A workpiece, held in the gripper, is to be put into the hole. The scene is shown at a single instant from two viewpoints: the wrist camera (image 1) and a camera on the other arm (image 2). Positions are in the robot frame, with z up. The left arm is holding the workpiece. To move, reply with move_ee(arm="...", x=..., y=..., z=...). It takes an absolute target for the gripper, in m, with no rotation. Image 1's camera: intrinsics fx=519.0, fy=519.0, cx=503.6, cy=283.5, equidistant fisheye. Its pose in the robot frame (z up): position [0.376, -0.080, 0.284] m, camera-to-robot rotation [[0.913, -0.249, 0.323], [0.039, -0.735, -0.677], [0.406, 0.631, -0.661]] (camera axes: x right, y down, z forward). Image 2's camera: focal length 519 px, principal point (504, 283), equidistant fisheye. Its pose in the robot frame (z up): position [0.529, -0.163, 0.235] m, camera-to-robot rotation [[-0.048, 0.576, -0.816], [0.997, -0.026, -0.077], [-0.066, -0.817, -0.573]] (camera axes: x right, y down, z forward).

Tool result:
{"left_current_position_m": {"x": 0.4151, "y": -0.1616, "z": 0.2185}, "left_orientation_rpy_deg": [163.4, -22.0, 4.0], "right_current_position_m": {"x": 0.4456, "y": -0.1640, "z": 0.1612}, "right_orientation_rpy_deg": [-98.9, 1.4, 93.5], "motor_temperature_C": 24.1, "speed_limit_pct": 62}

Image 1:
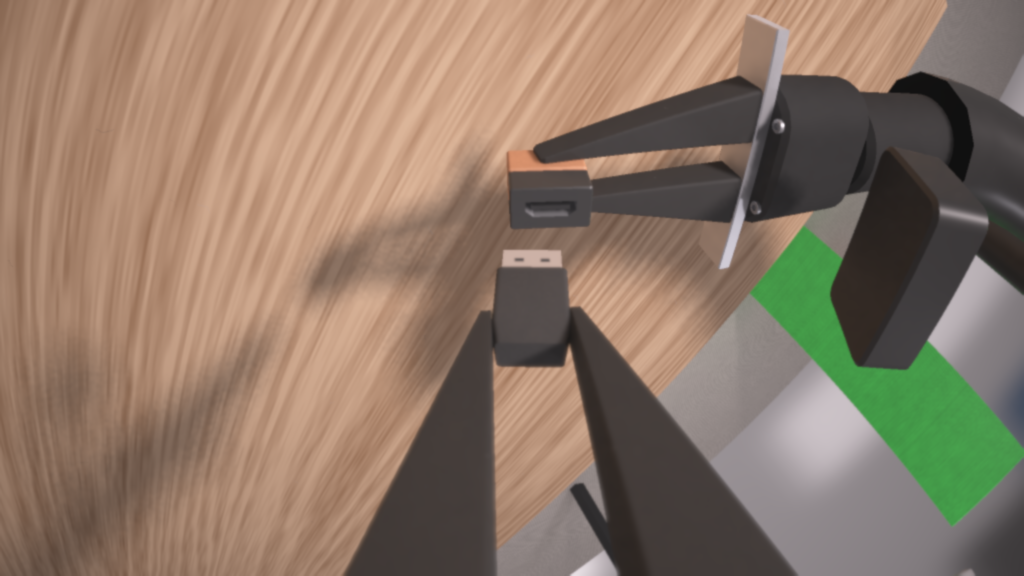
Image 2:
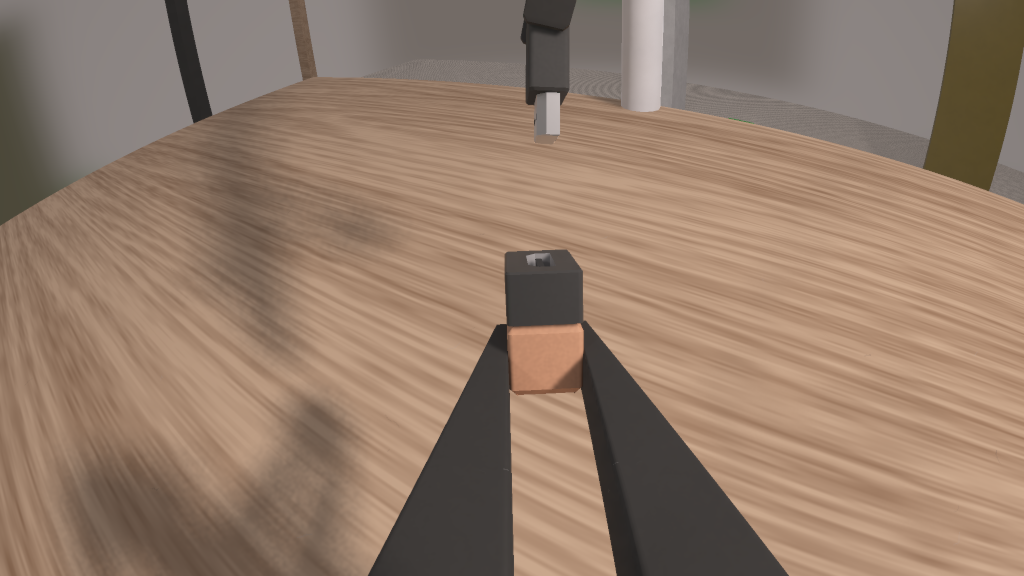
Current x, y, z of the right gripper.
{"x": 0.4456, "y": -0.1640, "z": 0.1612}
